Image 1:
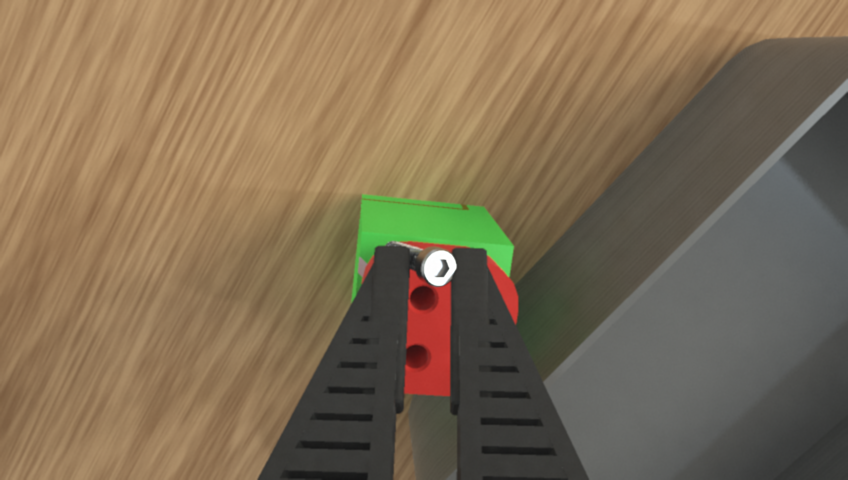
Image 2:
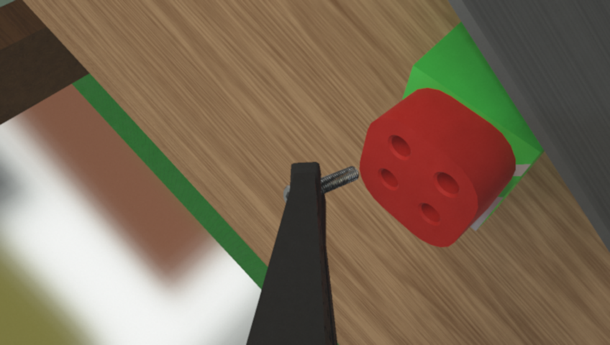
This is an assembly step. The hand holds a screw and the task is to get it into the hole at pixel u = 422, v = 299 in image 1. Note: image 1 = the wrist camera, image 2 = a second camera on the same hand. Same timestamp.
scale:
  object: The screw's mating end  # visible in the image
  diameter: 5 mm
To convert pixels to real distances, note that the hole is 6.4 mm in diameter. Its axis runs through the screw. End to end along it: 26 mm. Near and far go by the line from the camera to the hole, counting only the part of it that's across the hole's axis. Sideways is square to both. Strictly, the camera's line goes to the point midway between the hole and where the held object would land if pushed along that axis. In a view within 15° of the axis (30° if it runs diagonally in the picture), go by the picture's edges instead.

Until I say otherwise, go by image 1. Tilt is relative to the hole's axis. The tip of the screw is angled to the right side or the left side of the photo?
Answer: It is angled to the left side.
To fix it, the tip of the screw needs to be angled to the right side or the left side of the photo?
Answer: It needs to be angled to the right side.
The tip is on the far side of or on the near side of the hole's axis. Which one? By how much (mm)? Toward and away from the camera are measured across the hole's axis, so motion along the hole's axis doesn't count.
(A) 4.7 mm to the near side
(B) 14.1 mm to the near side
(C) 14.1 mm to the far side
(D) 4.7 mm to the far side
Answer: B
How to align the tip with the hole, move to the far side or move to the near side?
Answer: far side
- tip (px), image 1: (392, 250)
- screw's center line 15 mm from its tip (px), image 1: (418, 260)
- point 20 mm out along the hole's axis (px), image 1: (433, 327)
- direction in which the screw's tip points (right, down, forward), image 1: [-0.42, -0.12, 0.90]
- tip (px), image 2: (353, 173)
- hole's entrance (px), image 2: (387, 179)
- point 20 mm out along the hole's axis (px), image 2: (339, 219)
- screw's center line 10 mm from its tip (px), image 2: (330, 182)
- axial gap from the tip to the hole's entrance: 0.9 mm
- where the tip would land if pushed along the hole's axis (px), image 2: (355, 171)
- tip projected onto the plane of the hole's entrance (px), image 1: (392, 250)
